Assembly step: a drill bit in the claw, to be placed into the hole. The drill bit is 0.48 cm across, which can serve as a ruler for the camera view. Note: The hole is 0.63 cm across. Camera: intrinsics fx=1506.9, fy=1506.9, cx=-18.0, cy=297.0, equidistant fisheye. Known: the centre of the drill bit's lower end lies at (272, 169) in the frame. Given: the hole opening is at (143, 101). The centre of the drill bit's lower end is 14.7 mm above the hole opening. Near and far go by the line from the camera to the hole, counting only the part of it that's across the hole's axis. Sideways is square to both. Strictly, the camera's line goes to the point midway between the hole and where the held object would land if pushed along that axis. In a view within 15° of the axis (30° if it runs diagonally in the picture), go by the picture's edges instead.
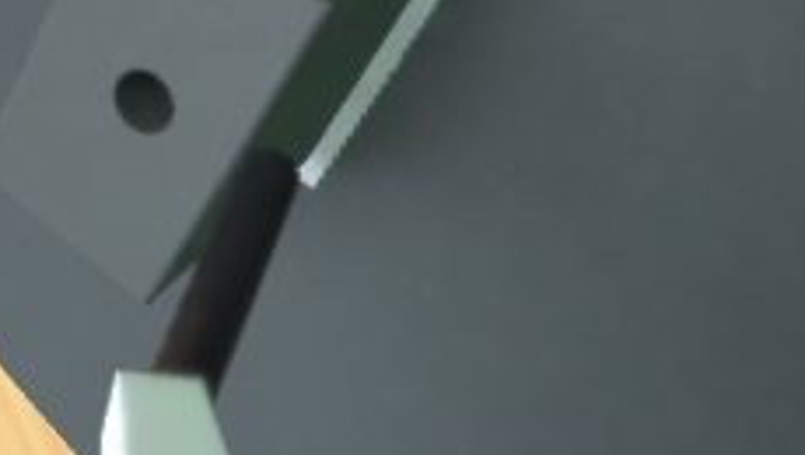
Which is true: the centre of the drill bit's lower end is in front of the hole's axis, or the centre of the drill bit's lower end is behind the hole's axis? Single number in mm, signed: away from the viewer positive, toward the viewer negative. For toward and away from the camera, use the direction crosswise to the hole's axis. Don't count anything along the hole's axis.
-16.9

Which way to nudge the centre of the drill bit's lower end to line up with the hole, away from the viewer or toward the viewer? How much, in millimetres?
16.9 mm away

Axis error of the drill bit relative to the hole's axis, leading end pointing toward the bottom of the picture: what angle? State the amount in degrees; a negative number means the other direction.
-17

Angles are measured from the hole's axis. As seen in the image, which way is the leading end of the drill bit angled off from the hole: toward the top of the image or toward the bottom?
top

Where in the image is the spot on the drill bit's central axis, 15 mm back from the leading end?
(216, 302)

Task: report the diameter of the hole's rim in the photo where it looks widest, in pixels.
70

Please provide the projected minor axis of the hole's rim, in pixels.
55

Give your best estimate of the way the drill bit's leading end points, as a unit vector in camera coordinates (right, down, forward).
[0.39, -0.67, 0.63]

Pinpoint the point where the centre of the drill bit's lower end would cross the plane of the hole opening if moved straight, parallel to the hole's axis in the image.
(346, 103)

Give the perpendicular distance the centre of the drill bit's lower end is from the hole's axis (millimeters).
20.1
